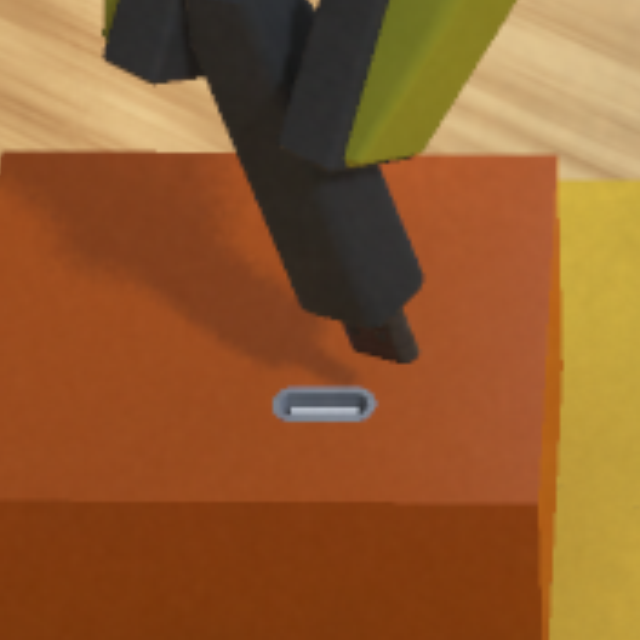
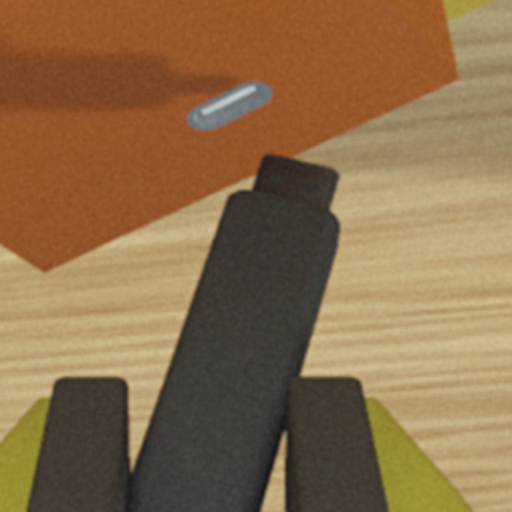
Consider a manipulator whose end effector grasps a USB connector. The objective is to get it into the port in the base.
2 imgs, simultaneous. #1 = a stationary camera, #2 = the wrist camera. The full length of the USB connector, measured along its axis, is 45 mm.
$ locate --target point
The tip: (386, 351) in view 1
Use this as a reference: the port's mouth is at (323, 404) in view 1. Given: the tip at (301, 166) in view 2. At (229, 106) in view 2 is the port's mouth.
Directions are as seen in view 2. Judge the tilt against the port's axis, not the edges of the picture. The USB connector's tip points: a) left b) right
b
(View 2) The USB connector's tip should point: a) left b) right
a
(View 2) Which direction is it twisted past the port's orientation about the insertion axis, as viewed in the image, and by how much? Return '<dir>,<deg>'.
clockwise,35
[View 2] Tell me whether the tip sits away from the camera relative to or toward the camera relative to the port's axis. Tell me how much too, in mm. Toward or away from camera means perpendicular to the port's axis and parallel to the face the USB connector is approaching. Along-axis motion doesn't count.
2 mm toward
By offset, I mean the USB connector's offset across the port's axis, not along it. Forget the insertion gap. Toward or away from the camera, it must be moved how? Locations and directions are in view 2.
Away from the camera
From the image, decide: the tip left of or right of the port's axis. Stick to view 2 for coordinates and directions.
Right
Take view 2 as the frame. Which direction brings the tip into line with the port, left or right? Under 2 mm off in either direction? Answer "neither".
Left
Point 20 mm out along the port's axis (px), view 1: (313, 267)
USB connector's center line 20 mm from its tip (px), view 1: (320, 189)
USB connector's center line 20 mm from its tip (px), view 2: (249, 328)
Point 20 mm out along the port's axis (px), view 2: (244, 261)
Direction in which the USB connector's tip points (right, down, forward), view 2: [0.28, -0.82, 0.51]
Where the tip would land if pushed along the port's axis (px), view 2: (291, 89)
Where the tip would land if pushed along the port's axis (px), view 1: (390, 420)
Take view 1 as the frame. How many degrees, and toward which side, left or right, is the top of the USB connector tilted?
15 degrees, left
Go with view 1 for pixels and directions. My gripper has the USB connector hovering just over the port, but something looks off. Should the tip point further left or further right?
Further left.
